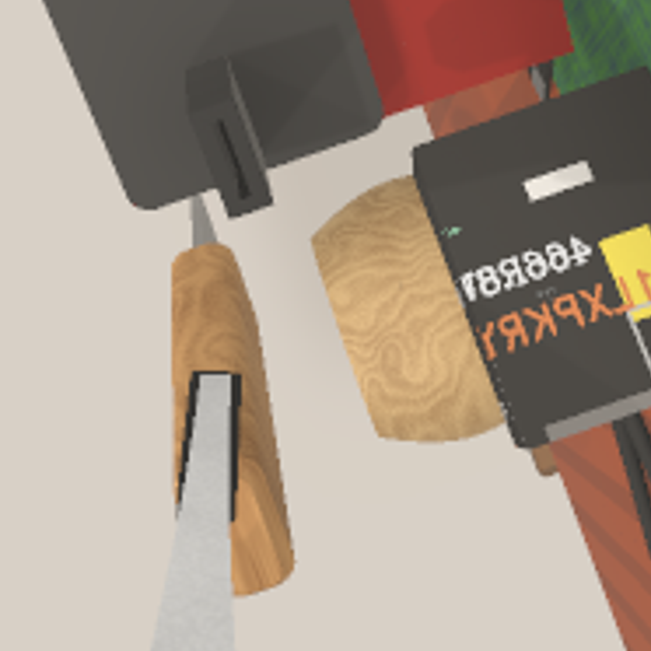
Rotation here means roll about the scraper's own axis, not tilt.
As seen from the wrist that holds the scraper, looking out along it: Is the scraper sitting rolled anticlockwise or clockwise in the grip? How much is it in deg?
anticlockwise, 20°
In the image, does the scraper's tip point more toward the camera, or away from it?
away
